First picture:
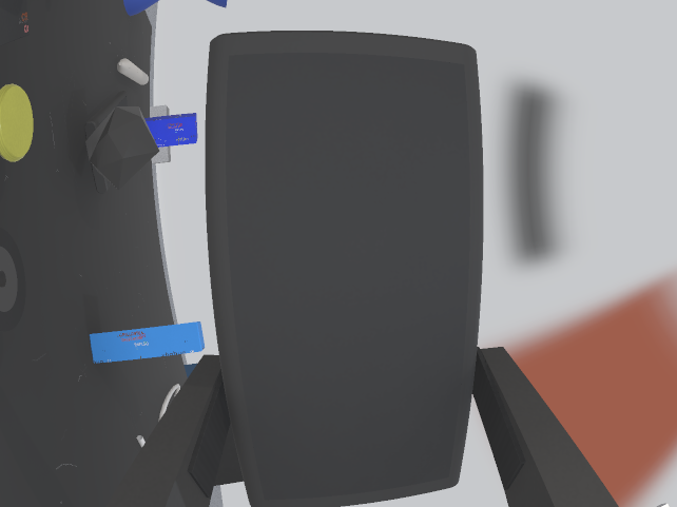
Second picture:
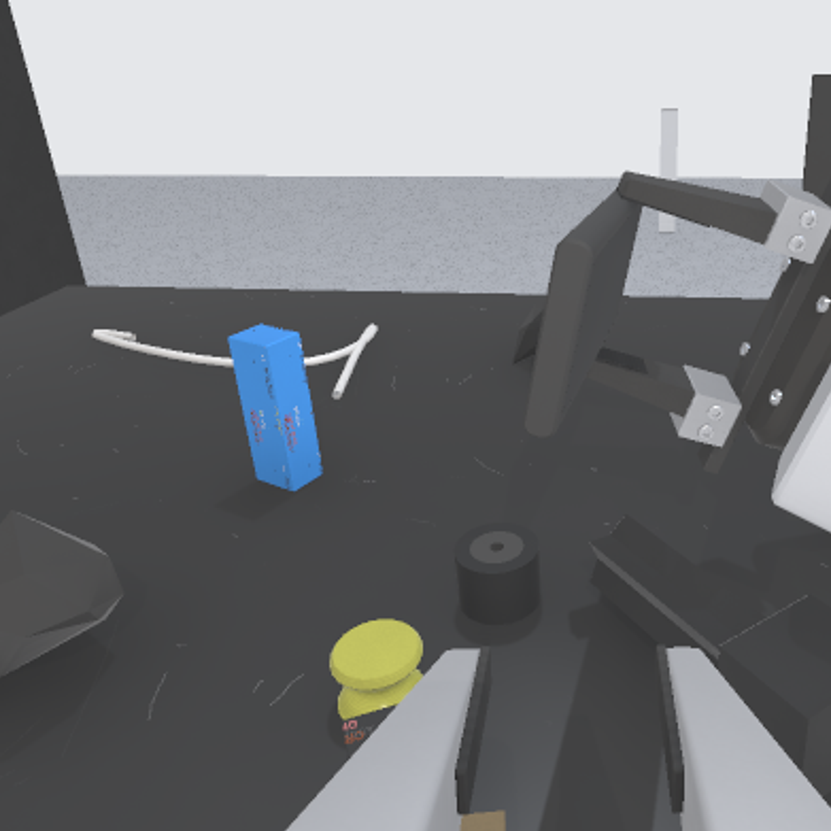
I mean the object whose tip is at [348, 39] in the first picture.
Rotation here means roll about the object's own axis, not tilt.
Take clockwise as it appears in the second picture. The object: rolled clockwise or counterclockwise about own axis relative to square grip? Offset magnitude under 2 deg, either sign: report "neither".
Counterclockwise
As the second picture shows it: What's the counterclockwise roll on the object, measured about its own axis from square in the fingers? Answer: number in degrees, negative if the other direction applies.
+8.5
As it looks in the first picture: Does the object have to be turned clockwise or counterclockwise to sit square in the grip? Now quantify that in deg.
Counterclockwise, 8.5 deg
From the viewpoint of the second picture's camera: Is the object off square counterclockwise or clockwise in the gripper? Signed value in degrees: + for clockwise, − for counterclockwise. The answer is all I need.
-8.5
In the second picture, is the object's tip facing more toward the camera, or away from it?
Toward
